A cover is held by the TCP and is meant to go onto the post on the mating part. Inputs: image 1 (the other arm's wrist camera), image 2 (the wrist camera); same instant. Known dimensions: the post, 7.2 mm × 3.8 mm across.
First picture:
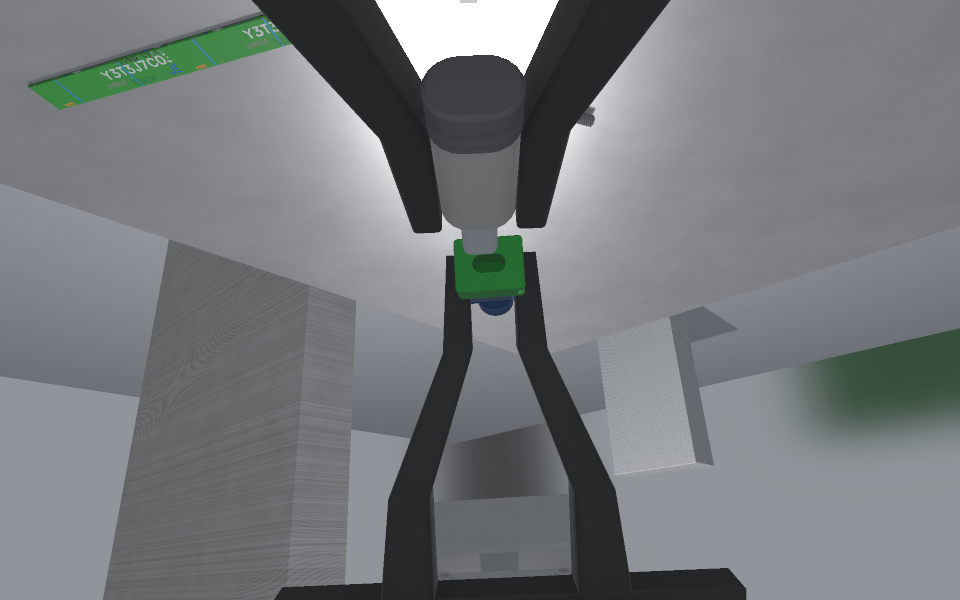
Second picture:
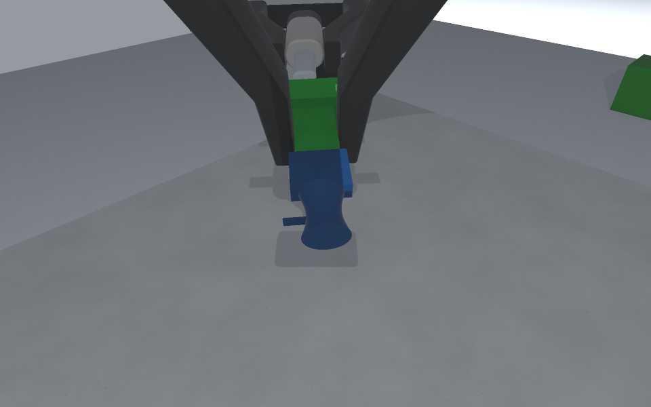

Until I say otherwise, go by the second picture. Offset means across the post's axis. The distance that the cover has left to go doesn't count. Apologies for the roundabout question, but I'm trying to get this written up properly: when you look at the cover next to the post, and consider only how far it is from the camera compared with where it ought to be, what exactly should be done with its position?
Move it closer to the camera
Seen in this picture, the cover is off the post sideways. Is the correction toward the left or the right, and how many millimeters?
Toward the left, 1.8 mm
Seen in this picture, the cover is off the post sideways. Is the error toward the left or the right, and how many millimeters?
Toward the right, 1.8 mm
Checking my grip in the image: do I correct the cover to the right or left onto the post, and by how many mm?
Left, 1.8 mm
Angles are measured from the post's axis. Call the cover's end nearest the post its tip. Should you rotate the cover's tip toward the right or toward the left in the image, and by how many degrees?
Toward the right, 3°
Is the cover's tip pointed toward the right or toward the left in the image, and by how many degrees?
Toward the left, 3°
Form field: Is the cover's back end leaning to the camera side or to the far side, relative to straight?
The back end leans 9° to the far side.
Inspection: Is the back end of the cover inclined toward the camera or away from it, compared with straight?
The back end is inclined 9° away from the camera.
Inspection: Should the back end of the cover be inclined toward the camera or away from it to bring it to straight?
The back end should be inclined 9° toward the camera.
